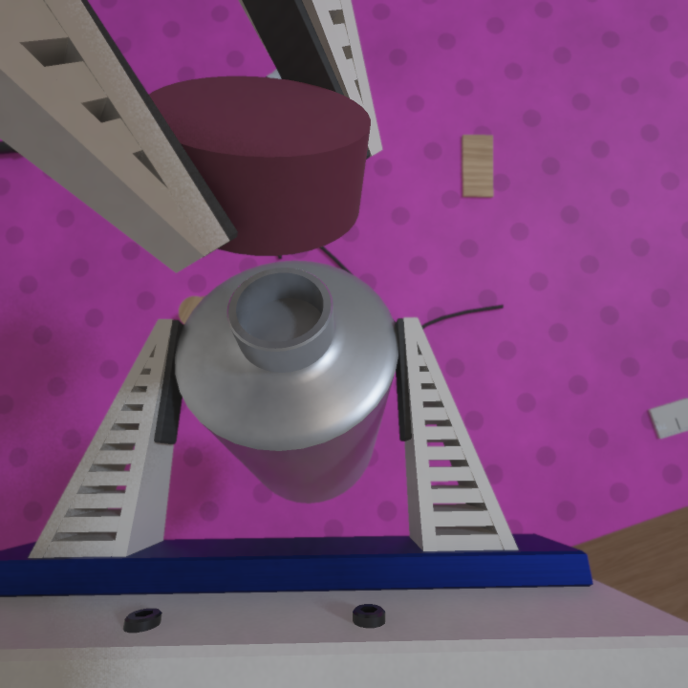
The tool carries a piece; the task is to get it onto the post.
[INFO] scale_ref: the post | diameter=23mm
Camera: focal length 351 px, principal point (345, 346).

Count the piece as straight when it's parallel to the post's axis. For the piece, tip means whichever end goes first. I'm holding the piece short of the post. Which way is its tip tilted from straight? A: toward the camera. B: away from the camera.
A
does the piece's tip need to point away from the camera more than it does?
yes
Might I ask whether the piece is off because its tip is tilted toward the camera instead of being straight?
Yes
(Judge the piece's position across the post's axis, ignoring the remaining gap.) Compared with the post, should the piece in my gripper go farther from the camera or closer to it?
It should go farther from the camera.
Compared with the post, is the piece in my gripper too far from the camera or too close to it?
It's too close to the camera.
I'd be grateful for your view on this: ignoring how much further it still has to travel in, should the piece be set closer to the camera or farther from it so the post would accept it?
farther
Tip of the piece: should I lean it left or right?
Right.
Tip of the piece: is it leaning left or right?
Left.
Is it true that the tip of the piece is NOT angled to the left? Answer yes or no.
no
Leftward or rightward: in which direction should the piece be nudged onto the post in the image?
Leftward
